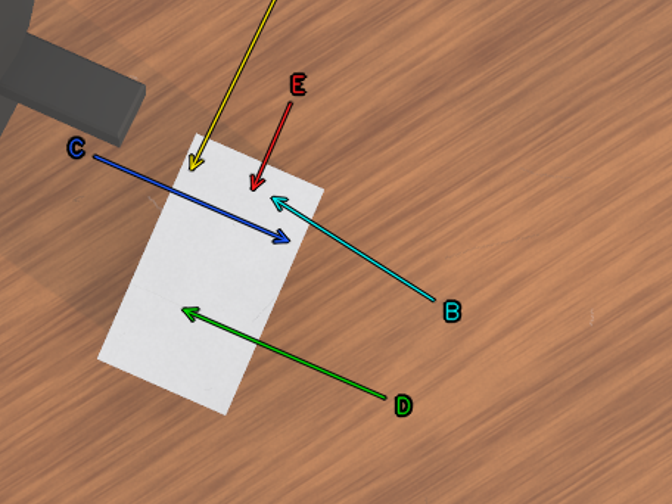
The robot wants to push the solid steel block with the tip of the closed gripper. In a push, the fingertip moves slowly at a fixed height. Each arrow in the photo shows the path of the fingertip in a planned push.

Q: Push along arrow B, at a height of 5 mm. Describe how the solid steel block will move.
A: It slides, and turns counterclockwise by about 45° (seen from above).
